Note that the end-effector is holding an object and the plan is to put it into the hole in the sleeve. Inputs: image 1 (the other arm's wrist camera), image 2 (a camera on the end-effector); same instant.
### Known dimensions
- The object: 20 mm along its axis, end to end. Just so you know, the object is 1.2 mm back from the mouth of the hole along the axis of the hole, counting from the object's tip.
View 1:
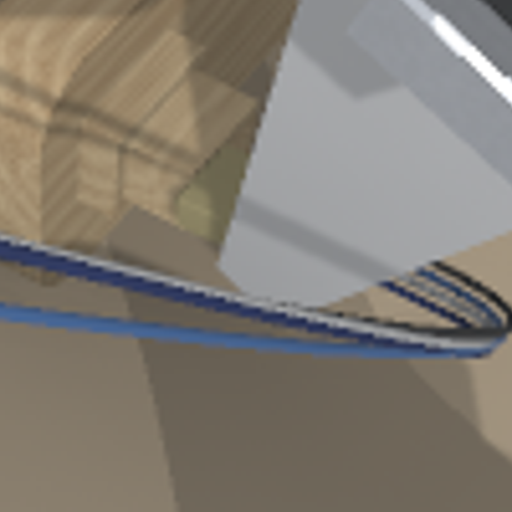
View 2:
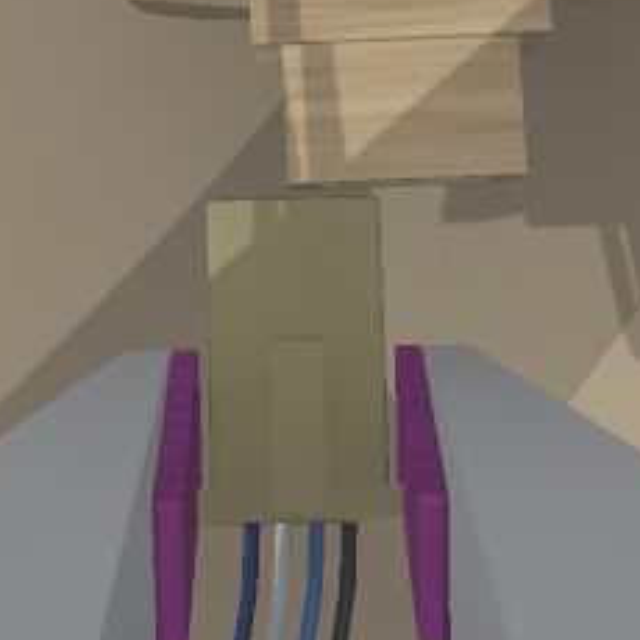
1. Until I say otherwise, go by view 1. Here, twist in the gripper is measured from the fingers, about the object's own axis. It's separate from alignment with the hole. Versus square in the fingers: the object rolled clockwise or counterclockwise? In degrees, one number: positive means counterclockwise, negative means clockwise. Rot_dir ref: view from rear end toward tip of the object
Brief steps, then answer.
Across its tip, its midline runs from (174, 212) to (225, 157)
Square in the fingers, that would run from (174, 212) to (225, 157)
So it's rolled about 0°
Answer: 0
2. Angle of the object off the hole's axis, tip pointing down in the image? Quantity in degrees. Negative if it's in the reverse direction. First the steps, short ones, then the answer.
Tip at (200, 184)
10 mm back along its center line: (272, 214)
If it were straight, that would be at (272, 222)
The difference has a component of 6.9 px up in the image
At about 8.85 px/mm, that's 6.9 / 8.85 = 0.8 mm
Its rear end leans asin(0.8 / 10) = 5° that way, so its tip points down in the image
Answer: 5
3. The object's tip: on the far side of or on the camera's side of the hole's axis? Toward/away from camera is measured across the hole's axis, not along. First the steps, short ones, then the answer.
View 1: tip at (200, 184), hole at (221, 165)
View 2: tip at (293, 202), hole at (404, 182)
Let g be the gap along the axis, d the offset away from view 1's camera, and s the offset downward in view 1
s ≈ 3.1 mm
In view 1 it looks -1.3 mm out along the axis: 0.95 g + 0.3 d = -1.3
In view 2 it looks -7.2 mm across the axis (right is positive): 0.61 d - 0.79 s = -7.2
Solving: g = 1.1 mm, d = -7.8 mm
Answer: camera's side
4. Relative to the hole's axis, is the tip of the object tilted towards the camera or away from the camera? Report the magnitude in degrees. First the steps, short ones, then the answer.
If it were straight, the object would be seen about 72° from end-on
It's seen about 65° from end-on
Its rear end leans 72 - 65 = 7° towards the camera, so its tip points away from the camera
Answer: away, 7 degrees
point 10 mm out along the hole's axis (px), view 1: (291, 202)
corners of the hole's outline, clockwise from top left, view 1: (248, 122), (243, 152), (194, 209), (198, 179)
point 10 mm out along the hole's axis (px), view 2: (412, 334)
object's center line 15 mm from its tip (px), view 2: (298, 439)
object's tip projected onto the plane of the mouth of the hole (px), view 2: (292, 184)
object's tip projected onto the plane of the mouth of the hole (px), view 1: (191, 180)
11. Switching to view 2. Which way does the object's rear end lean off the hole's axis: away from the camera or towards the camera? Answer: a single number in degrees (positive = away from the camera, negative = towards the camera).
-8
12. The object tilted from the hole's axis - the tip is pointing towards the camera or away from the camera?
away
